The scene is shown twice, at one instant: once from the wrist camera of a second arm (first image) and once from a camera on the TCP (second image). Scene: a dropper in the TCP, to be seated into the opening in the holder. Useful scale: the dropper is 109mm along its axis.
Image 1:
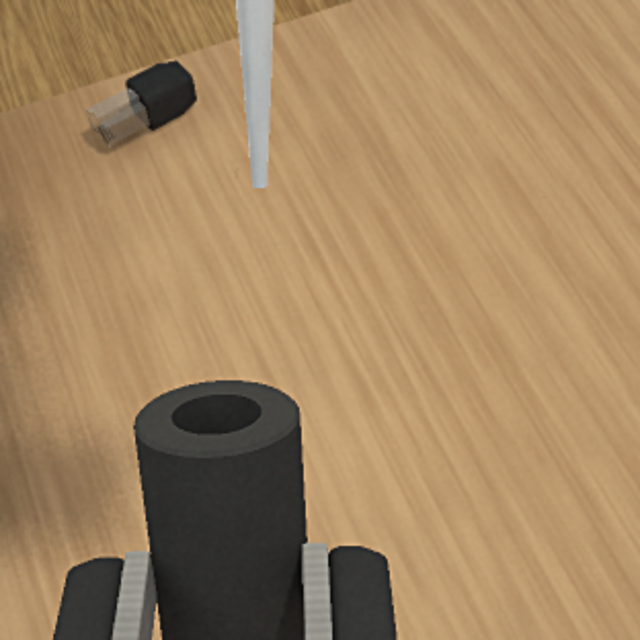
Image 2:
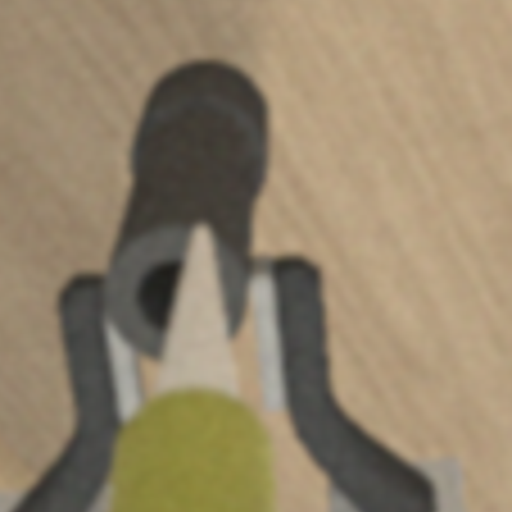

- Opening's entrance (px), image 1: x=216, y=413
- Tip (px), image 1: x=259, y=186
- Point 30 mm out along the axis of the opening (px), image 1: x=185, y=79
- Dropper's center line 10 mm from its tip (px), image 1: x=256, y=76
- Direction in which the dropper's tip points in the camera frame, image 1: [0.02, 0.87, 0.48]
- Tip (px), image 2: x=201, y=233
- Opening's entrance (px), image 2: x=175, y=297
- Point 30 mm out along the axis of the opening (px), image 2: x=154, y=420
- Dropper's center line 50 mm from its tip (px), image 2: x=193, y=472
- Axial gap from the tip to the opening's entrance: 1.74 cm
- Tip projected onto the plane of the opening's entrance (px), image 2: x=209, y=177
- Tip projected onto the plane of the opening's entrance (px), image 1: x=271, y=355
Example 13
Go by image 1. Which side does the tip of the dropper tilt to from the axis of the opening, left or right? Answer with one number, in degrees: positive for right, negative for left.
-2
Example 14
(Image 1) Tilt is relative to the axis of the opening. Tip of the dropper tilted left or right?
Left
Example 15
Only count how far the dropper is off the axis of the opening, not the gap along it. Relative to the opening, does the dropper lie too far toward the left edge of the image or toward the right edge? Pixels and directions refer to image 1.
It lies too far toward the right edge.
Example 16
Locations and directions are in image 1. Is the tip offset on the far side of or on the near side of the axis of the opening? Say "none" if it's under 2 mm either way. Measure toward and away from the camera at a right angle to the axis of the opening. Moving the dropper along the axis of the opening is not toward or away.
Far side
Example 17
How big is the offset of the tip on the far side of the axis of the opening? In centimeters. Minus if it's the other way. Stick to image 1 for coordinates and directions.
1.23
